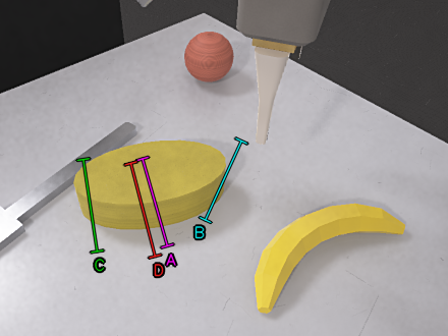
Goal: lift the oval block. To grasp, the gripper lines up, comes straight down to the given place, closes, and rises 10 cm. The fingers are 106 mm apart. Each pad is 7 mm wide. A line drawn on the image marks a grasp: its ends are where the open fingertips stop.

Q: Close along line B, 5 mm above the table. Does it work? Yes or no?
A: No
